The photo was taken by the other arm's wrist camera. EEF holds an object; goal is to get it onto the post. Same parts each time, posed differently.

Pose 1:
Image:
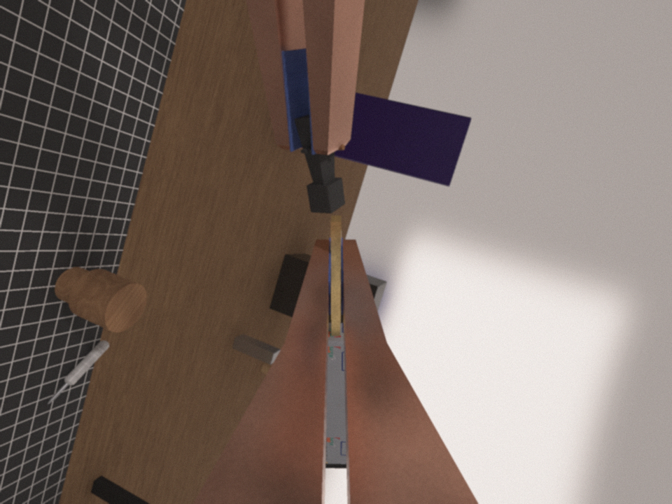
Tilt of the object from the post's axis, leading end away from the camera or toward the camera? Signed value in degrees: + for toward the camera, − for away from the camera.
5.2
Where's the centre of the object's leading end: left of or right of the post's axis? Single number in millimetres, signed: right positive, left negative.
-3
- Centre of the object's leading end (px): [328, 208]
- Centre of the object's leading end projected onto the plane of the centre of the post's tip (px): [328, 220]

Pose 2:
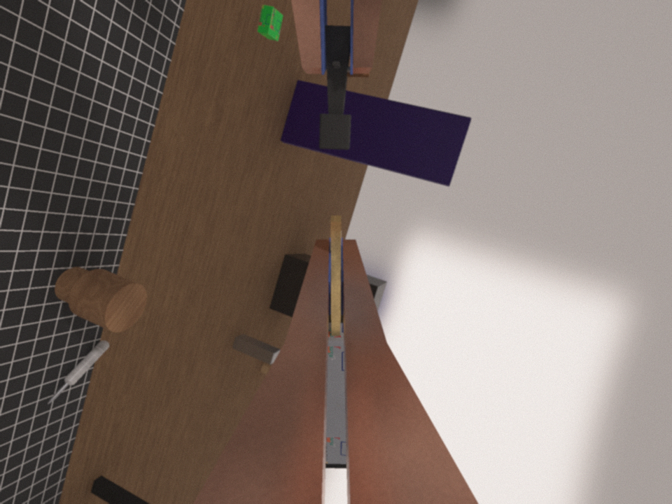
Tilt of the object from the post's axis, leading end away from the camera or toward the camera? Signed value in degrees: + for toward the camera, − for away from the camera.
12.5
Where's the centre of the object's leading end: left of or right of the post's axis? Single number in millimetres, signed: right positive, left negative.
0
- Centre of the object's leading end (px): [334, 148]
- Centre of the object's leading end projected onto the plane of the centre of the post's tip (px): [334, 232]

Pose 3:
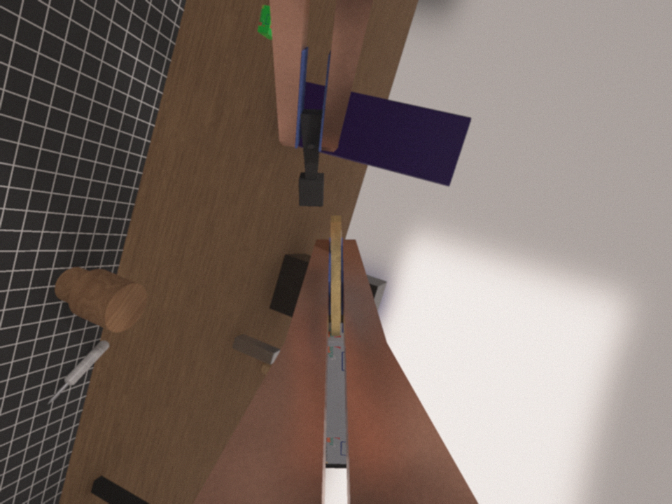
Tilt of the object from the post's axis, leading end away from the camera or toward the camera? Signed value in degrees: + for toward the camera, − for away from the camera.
2.7
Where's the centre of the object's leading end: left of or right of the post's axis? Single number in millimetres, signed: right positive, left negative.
-9
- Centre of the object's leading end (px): [311, 201]
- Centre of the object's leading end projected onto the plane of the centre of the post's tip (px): [311, 211]

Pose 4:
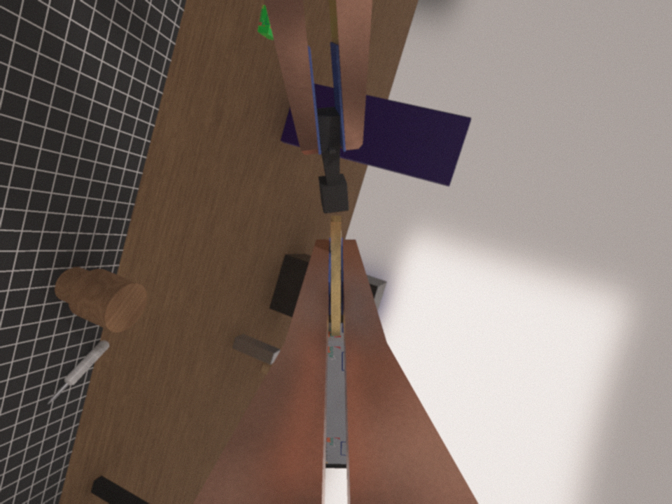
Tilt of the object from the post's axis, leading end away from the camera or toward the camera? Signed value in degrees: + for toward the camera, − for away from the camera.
-1.8
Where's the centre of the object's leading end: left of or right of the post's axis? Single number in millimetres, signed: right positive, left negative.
-1
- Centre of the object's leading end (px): [334, 206]
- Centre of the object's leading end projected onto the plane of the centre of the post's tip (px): [334, 222]

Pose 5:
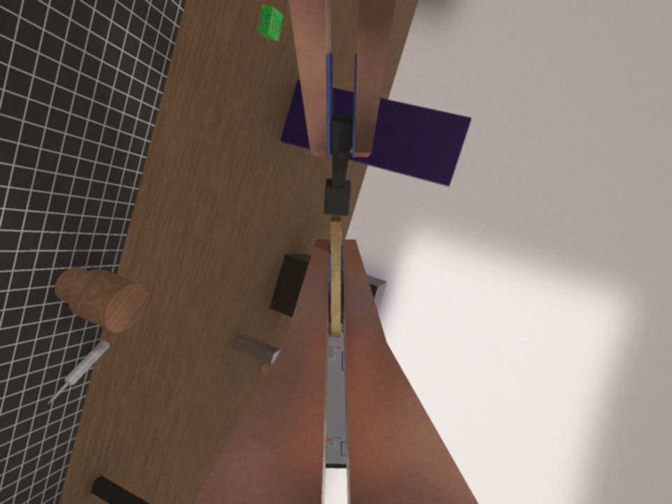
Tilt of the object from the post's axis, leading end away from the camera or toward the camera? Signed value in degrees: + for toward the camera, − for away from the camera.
0.1
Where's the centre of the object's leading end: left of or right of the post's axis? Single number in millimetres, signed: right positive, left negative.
0
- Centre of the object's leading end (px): [336, 209]
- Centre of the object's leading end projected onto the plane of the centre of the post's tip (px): [336, 217]

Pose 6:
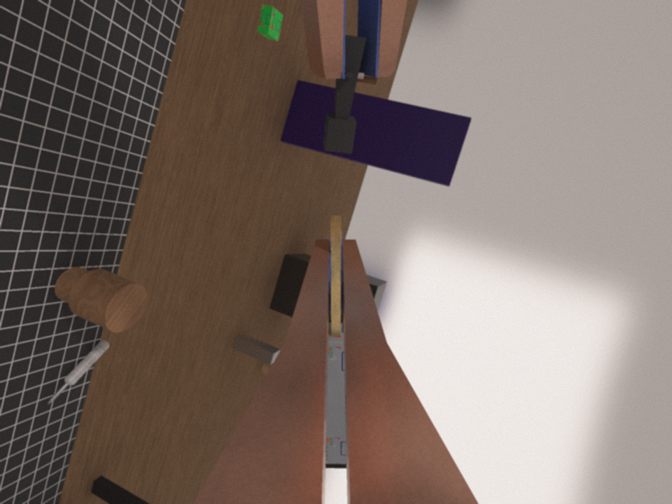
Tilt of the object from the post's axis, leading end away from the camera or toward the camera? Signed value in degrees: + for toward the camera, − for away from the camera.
2.2
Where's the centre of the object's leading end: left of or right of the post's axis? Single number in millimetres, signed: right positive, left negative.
0
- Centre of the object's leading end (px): [337, 148]
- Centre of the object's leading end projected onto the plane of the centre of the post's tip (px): [336, 224]

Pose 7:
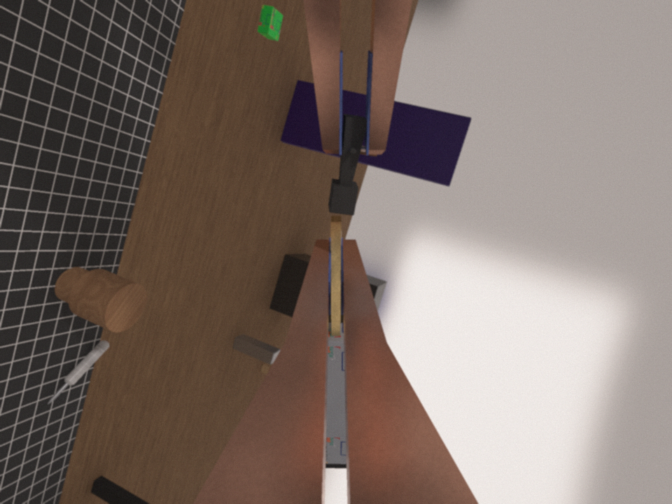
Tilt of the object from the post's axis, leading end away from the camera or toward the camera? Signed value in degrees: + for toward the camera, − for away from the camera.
6.9
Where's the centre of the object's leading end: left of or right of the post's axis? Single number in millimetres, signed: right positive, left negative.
2
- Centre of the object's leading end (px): [340, 209]
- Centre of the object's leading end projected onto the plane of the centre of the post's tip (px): [340, 220]

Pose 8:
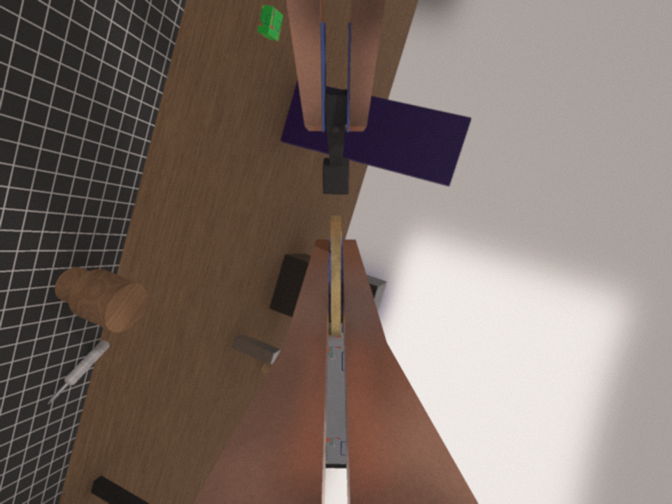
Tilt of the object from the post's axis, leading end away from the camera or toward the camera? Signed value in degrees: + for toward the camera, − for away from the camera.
0.0
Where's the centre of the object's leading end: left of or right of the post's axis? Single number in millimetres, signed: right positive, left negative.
0
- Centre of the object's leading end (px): [336, 189]
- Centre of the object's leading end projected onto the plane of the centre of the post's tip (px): [336, 218]
